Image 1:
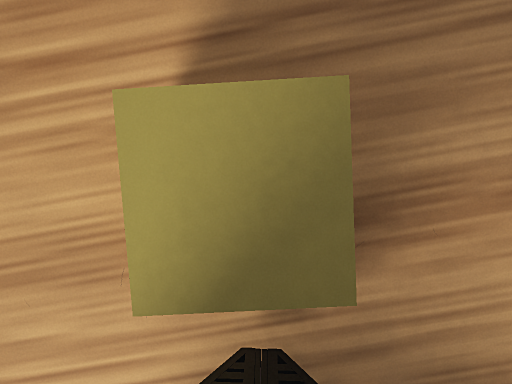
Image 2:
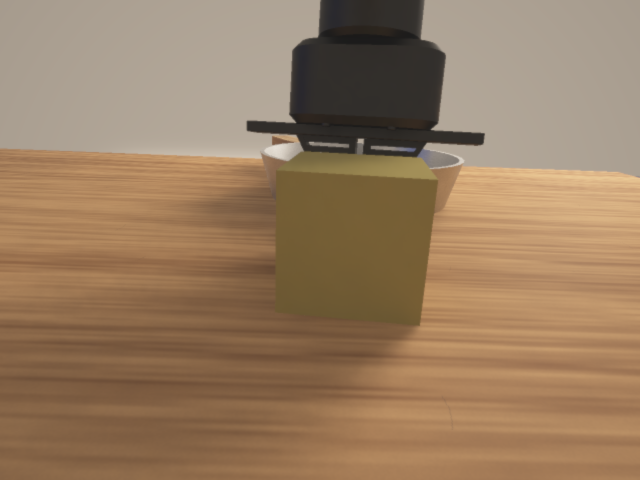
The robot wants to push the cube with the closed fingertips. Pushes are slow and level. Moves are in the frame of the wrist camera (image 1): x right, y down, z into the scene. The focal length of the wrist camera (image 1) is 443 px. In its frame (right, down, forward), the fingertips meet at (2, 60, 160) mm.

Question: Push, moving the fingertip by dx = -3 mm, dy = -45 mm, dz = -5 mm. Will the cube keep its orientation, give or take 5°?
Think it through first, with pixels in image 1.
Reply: The push goes from (261, 356) to (252, 233).
In image 1, it goes mostly up.
The center of mass is at (242, 188). Projected to the push's height, it's at (245, 182).
The push's line passes through the center of mass.
Pushing up, through the center of mass, slides it with almost no turn.
Answer: Yes

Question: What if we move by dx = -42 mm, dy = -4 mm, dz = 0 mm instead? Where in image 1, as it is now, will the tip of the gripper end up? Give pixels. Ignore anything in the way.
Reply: (146, 345)
